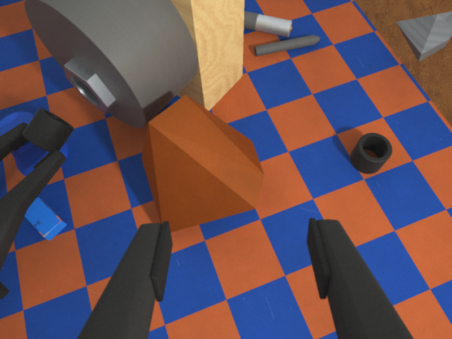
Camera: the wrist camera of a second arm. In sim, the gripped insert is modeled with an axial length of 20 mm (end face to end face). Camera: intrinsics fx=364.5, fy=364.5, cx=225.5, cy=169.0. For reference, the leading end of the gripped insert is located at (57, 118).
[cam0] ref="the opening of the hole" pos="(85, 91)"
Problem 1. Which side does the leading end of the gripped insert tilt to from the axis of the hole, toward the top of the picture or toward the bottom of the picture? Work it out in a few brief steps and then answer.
Leading end at (57, 118)
10 mm back along its center line: (48, 131)
If it were straight, that would be at (45, 128)
The difference has a component of 3.9 px toward the bottom of the picture
At about 1.67 px/mm, that's 3.9 / 1.67 = 2.3 mm
Its tail end leans asin(2.3 / 10) = 13° that way, so its leading end points toward the top of the picture
=> up
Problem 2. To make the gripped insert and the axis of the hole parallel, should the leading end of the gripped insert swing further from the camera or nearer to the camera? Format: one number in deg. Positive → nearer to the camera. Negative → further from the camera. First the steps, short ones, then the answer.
If it were straight, the gripped insert would be seen about 83° from end-on
It's seen about 97° from end-on
Its tail end leans 97 - 83 = 14° further from the camera, so its leading end points nearer to the camera
=> -14
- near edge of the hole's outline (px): (88, 88)
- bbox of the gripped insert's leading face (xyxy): [39, 107, 74, 129]
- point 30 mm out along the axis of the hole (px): (51, 121)
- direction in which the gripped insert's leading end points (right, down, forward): [0.56, -0.83, 0.01]
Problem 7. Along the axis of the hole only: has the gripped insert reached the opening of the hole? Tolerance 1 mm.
no
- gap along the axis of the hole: 25.8 mm
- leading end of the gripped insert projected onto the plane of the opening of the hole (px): (86, 92)
